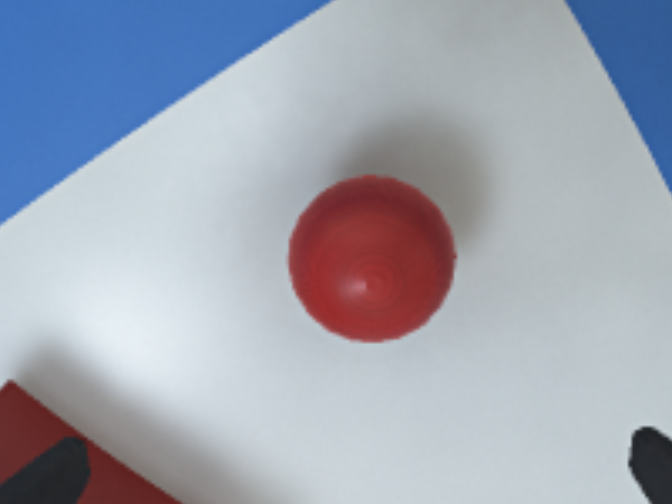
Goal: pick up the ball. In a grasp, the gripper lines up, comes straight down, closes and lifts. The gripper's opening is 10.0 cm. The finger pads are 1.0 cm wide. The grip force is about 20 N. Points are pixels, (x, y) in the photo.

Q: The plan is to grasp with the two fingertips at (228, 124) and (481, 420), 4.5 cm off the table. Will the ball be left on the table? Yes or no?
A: Yes
